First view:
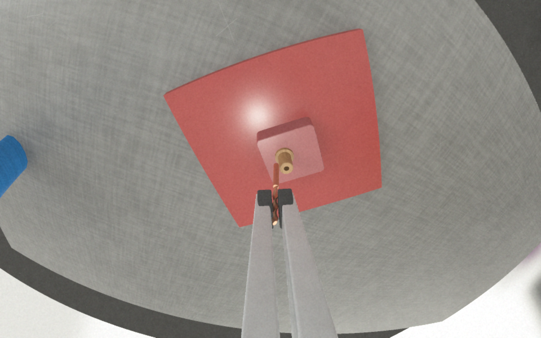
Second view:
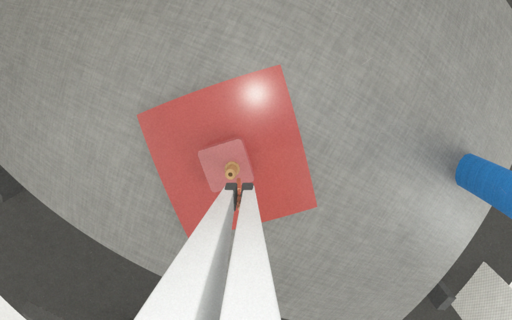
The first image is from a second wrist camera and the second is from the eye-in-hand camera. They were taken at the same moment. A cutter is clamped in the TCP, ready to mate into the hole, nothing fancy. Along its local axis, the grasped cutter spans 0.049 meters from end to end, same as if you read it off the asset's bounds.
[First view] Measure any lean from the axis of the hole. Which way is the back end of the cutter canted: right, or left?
It's canted left.
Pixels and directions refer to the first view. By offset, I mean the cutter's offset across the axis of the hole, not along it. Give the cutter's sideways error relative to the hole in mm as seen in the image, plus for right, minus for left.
-6 mm
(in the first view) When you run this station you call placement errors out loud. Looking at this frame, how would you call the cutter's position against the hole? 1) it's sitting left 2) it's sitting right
1
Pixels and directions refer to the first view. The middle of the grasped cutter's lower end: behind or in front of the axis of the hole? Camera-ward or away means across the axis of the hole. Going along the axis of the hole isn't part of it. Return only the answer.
In front
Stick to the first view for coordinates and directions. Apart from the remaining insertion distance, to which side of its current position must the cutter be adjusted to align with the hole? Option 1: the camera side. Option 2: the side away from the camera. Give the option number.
2
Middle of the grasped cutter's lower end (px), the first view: (276, 164)
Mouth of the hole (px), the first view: (286, 168)
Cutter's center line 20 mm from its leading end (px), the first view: (275, 185)
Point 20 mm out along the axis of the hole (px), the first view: (289, 188)
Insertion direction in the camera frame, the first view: [-0.05, -0.58, 0.81]
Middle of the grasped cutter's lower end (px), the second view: (238, 179)
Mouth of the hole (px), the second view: (230, 174)
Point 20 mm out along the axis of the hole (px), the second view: (227, 183)
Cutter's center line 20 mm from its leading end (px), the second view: (238, 189)
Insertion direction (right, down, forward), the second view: [0.00, -0.28, 0.96]
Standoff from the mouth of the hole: 1 mm
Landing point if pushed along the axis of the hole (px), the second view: (238, 179)
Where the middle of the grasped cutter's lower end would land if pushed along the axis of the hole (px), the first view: (276, 164)
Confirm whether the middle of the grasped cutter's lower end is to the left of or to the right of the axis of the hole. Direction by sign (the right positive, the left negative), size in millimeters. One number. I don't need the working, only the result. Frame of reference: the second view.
7
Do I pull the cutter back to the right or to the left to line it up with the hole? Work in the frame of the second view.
left
